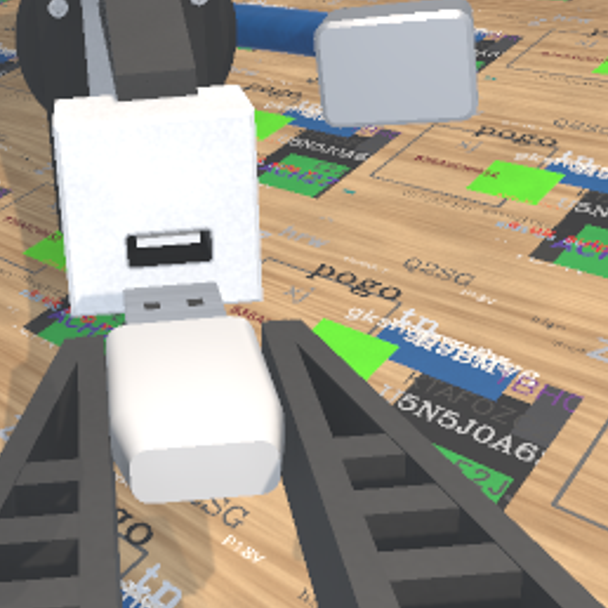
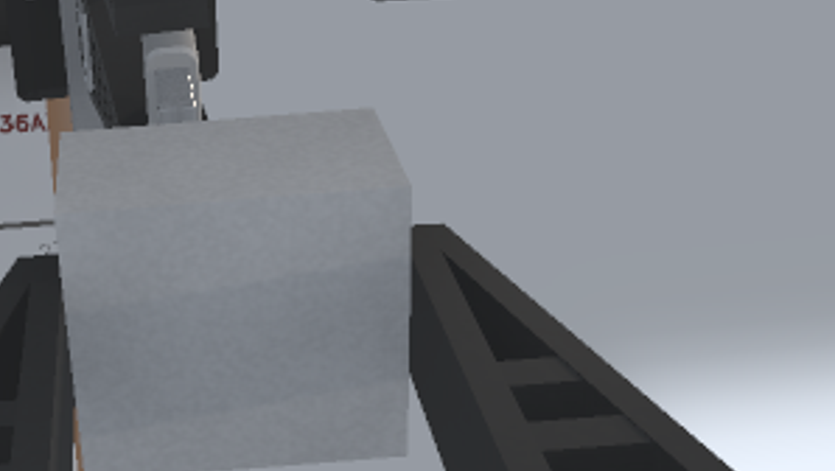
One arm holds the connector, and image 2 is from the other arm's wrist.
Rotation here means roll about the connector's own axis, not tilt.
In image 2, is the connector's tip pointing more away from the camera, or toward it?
Toward
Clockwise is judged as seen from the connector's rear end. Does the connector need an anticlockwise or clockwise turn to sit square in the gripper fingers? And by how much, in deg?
0°
